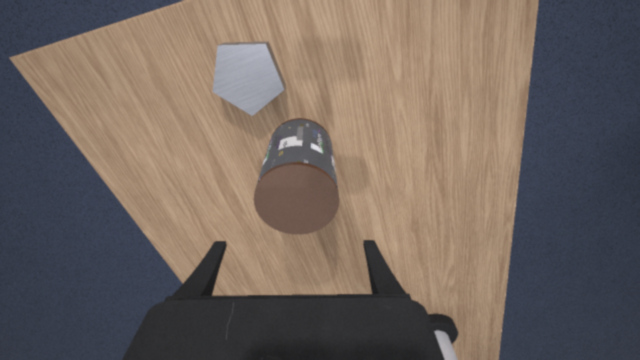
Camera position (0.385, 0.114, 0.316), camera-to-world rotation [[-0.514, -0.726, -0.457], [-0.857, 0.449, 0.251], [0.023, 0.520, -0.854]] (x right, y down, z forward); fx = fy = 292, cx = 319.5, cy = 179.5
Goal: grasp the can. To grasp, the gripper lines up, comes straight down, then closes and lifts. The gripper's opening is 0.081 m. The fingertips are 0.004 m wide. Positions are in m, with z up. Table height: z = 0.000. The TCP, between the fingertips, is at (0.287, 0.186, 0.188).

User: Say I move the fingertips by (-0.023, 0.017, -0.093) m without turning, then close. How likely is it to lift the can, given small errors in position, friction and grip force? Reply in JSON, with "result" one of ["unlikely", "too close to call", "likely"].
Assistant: {"result": "likely"}

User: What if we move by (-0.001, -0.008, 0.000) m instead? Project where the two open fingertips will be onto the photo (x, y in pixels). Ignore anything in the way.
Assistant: (238, 238) and (376, 237)

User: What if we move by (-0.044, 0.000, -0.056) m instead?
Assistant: (278, 228) and (377, 228)

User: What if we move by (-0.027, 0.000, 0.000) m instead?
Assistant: (254, 269) and (382, 268)

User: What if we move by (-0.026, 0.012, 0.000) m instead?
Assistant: (238, 276) and (364, 274)
